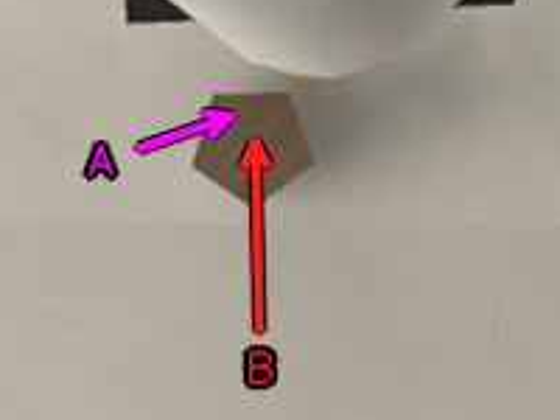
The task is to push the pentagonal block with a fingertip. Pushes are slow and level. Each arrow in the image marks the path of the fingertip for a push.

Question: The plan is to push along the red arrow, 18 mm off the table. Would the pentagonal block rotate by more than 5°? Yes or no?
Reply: No
